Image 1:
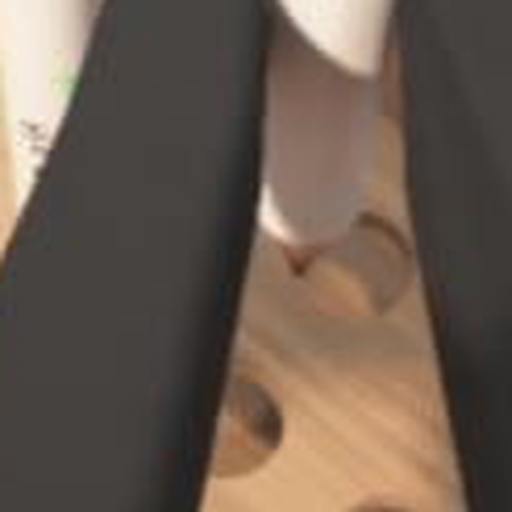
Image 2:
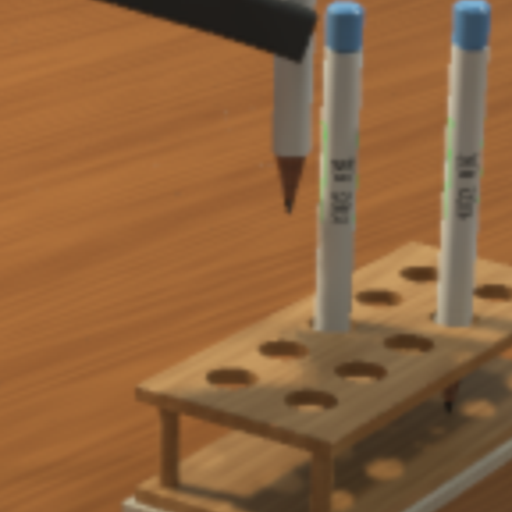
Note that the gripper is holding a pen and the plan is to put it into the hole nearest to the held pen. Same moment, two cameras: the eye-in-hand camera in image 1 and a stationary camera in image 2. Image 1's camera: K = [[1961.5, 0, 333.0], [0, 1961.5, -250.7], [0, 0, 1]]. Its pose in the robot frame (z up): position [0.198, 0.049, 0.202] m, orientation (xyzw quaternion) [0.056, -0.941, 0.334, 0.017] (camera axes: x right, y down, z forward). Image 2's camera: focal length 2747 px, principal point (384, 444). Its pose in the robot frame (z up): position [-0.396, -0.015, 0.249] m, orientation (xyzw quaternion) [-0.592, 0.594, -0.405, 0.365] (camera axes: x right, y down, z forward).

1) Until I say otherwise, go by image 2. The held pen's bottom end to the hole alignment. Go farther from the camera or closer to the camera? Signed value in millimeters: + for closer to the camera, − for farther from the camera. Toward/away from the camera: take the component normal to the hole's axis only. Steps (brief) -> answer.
Image 2: bottom at (288, 213), hole at (283, 350)
Image 1: bottom at (297, 273), hole at (224, 417)
Let g be the gap along the axis, d the offset away from image 2's camera, and s the offset to the right in image 2
s ≈ 0.2 mm
In image 2 it looks 31.0 mm out along the axis: 0.93 g + 0.38 d = 31.0
In image 1 it looks 5.3 mm across the axis (right is positive): -1.0 d + 0.07 s = 5.3
Solving: g = 35.5 mm, d = -5.3 mm
Answer: -5.3
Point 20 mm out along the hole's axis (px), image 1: (230, 338)
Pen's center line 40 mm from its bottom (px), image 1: (329, 34)
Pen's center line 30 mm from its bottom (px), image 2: (293, 86)
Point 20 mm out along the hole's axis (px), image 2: (286, 270)
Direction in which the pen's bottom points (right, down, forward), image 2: [-0.05, 0.91, 0.41]
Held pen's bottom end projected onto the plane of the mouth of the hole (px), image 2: (284, 358)
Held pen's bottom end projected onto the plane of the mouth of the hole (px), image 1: (277, 422)
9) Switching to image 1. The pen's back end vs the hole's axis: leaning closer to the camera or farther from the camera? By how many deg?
0 deg
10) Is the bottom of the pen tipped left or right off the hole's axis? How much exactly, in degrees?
0 deg
